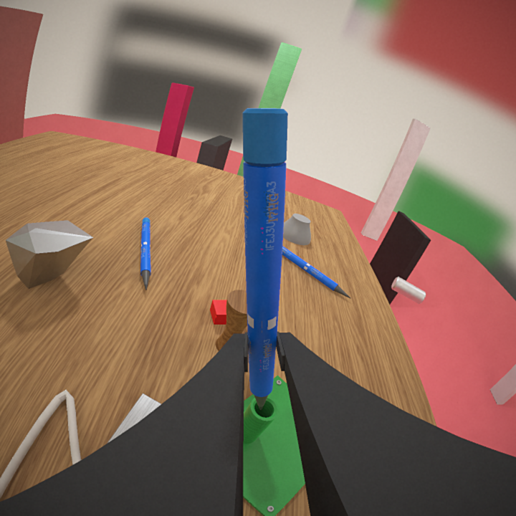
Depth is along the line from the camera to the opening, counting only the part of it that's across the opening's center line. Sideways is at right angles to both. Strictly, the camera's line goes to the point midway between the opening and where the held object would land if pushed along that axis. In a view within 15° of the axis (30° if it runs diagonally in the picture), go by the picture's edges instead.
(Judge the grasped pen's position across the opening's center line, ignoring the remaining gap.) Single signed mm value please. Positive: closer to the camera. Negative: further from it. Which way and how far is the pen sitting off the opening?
5
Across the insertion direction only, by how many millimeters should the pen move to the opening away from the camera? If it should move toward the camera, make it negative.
+5 mm
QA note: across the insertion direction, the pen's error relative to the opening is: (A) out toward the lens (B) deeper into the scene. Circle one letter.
A
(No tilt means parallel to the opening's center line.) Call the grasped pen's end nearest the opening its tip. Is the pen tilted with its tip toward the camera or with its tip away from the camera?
It's tilted 10° with its tip away from the camera.
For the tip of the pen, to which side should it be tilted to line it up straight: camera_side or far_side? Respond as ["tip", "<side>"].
["tip", "camera_side"]
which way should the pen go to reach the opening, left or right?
right
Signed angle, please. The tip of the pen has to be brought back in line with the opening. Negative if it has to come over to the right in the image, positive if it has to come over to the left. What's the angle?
14°
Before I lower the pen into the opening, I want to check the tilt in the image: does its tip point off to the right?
Yes
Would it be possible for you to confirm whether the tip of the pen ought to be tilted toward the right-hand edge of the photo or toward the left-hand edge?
It ought to be tilted toward the left-hand edge.
